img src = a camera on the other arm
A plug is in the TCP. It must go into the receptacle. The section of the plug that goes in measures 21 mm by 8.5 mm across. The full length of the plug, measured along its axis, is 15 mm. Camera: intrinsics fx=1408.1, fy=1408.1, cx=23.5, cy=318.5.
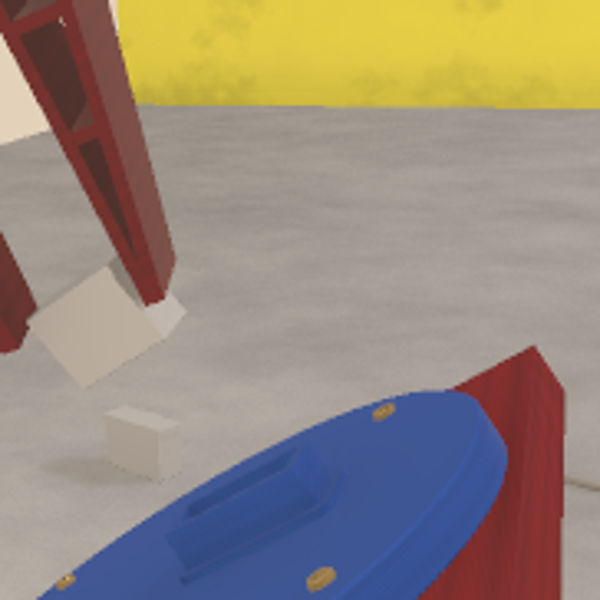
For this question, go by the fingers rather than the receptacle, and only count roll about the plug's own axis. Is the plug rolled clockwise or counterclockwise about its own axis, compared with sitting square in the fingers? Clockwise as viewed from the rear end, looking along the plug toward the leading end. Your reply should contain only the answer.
Clockwise

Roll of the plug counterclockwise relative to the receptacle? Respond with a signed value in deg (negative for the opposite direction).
-18

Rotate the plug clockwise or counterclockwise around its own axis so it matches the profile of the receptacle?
Counterclockwise

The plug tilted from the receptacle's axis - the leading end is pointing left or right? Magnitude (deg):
6° right

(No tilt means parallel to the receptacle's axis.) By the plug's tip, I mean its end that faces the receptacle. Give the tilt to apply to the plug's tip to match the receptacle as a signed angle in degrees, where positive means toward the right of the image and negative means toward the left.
-6°

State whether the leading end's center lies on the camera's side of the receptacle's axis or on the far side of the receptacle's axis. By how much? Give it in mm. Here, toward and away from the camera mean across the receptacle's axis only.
Hard to tell from this view: somewhere between 1 mm to the camera's side and 10 mm to the far side. A closer look or another angle would help.

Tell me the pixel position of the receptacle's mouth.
[236, 486]

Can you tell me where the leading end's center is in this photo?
[134, 352]

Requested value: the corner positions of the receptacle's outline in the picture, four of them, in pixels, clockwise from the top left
[190, 504], [295, 447], [285, 467], [176, 525]

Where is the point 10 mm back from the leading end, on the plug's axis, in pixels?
[96, 306]

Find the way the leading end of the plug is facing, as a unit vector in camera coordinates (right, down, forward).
[0.65, 0.76, 0.09]

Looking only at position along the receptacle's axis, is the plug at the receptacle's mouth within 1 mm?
No

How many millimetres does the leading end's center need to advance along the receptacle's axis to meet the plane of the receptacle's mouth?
28 mm

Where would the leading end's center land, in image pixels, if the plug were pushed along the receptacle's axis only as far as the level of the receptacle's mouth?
[227, 490]
